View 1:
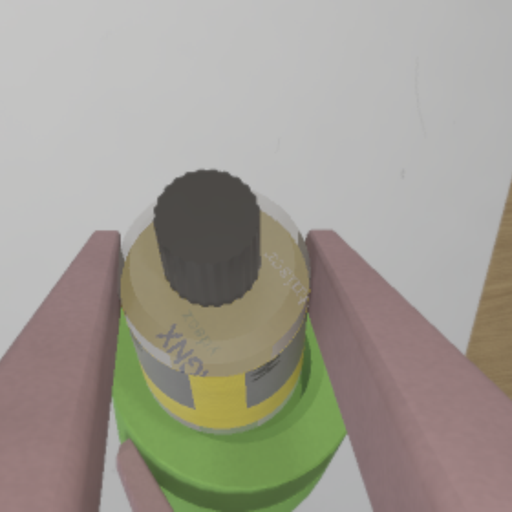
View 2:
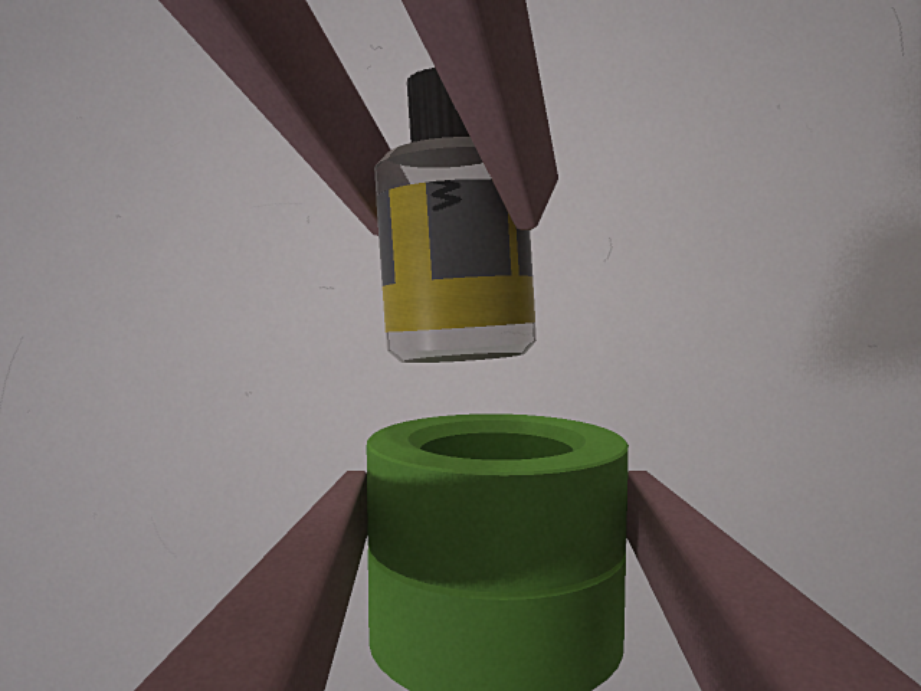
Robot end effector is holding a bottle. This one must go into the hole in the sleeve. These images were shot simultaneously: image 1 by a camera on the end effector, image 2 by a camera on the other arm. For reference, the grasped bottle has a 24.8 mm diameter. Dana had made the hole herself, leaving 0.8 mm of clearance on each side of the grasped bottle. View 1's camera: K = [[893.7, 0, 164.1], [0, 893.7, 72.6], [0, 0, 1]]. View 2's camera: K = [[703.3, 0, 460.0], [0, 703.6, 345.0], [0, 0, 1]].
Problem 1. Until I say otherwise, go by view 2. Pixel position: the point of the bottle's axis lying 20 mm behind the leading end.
[454, 236]
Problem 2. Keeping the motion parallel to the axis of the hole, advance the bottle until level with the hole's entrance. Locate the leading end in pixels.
[462, 441]
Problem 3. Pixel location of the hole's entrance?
[496, 437]
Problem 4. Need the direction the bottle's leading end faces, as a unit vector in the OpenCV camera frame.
[0.06, 1.00, 0.04]
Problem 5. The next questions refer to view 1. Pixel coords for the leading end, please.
[221, 355]
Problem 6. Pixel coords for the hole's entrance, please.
[235, 350]
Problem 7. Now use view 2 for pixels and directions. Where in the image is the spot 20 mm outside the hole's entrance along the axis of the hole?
[496, 321]
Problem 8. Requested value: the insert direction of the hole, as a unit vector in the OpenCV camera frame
[0.00, 1.00, 0.09]
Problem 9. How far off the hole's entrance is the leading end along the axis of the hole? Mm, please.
14.2 mm
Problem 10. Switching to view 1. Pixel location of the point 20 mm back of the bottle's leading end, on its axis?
[216, 303]
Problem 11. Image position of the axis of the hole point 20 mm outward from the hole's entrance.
[243, 305]
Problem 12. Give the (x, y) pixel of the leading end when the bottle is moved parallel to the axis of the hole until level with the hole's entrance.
[217, 384]
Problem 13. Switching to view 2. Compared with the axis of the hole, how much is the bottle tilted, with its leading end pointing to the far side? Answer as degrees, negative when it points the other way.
-3
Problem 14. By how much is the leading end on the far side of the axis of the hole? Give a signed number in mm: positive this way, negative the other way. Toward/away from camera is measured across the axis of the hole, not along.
-3.1
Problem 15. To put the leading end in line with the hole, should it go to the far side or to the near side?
far side
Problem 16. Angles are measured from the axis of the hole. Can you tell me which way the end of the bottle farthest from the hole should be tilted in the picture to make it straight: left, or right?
Right
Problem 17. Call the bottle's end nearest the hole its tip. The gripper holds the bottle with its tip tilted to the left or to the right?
The tip is tilted to the right.
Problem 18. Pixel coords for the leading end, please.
[462, 357]
